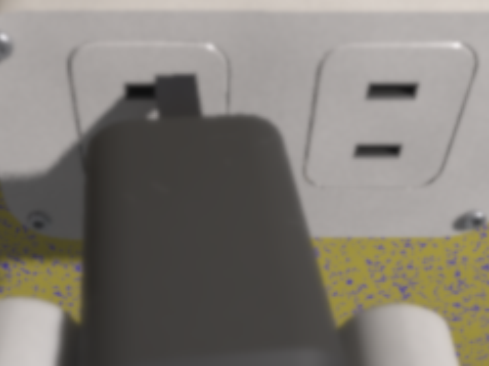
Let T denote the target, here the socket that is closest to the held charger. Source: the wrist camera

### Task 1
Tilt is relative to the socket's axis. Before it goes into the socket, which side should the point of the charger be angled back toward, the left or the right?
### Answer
It should be angled back toward the right.

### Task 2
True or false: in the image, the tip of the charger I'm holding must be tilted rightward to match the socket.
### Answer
True

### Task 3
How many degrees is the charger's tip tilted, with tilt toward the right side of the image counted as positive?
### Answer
-5°

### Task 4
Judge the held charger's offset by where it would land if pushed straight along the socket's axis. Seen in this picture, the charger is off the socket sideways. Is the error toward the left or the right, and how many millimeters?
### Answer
Toward the right, 3.8 mm

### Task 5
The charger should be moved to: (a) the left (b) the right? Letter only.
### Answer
a

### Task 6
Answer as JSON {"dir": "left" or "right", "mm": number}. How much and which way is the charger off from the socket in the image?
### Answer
{"dir": "right", "mm": 3.8}

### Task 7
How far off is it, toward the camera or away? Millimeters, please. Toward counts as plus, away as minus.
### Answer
+4.6 mm

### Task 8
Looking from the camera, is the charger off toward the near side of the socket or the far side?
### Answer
Near side

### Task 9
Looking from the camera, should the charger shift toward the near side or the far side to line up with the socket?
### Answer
Far side
